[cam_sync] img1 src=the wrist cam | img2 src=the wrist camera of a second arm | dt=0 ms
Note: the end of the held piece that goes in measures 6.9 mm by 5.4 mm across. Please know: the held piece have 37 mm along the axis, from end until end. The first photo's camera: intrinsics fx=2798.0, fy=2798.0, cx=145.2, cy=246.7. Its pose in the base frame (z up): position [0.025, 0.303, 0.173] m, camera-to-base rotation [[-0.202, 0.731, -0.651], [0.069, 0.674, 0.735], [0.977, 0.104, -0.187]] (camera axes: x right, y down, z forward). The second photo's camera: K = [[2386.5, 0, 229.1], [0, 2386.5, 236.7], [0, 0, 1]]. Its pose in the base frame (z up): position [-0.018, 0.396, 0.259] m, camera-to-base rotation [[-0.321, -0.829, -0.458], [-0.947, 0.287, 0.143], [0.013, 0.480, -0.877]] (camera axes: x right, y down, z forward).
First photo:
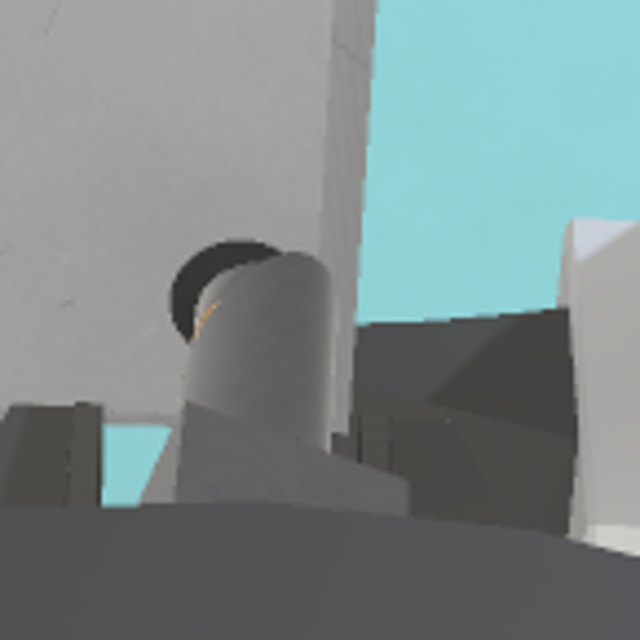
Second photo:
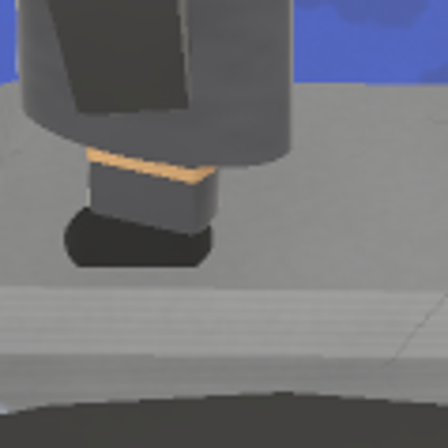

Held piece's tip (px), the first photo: (259, 316)
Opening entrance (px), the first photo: (240, 302)
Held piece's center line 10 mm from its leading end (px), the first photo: (252, 415)
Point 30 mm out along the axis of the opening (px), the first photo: (236, 631)
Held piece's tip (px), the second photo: (155, 203)
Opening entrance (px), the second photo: (138, 237)
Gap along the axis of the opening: 3.0 mm
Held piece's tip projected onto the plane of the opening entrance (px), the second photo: (156, 249)
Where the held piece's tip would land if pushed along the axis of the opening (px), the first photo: (259, 288)
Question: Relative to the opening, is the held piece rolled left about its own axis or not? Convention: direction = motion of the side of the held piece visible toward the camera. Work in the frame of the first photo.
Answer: No
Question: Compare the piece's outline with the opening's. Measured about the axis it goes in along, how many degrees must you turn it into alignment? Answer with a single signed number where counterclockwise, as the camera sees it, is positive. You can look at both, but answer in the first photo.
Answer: +19.5 degrees
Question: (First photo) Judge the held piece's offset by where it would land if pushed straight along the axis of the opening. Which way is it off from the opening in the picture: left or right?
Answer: Right
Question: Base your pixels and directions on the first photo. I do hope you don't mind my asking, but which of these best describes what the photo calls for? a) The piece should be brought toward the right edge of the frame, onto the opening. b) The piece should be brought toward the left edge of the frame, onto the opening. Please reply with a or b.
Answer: b
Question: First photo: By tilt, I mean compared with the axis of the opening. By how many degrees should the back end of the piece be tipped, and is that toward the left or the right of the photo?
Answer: 2.1°, toward the right.
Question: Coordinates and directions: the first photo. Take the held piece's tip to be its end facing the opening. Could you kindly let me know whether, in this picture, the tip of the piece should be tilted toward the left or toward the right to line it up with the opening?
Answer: The tip should be tilted toward the left.
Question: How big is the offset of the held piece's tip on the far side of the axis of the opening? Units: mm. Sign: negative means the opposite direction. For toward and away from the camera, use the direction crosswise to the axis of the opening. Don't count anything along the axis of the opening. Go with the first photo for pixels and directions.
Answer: -0.9
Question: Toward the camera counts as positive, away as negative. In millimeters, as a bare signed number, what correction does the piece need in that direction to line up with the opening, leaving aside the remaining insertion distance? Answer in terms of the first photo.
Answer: -0.9
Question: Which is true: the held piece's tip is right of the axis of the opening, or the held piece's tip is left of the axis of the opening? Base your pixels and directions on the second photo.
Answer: Right
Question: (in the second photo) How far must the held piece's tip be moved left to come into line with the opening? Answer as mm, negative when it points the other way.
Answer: +0.9
